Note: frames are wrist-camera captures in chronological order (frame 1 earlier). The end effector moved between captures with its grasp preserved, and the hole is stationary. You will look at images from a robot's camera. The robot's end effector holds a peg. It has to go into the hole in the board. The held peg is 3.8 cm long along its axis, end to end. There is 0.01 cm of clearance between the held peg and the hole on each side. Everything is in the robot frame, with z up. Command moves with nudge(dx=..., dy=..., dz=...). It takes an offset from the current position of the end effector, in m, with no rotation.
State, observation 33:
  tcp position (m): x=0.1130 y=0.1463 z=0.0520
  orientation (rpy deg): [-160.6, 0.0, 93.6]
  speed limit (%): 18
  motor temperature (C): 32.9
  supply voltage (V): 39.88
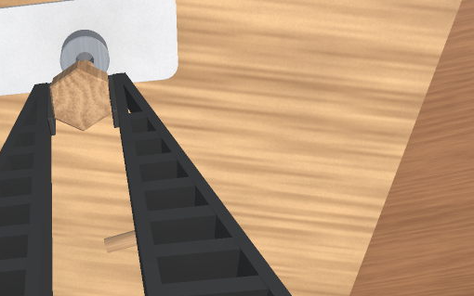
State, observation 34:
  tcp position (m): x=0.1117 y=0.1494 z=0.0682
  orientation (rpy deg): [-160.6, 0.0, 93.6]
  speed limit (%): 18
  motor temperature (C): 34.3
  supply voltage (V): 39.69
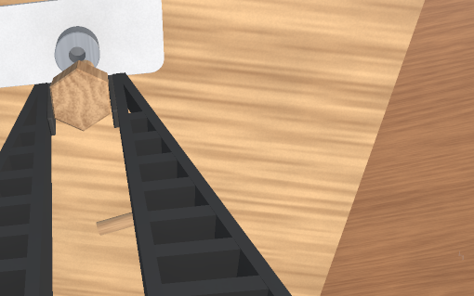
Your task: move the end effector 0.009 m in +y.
nudge(dx=0.0000, dy=0.0090, dz=0.0000)
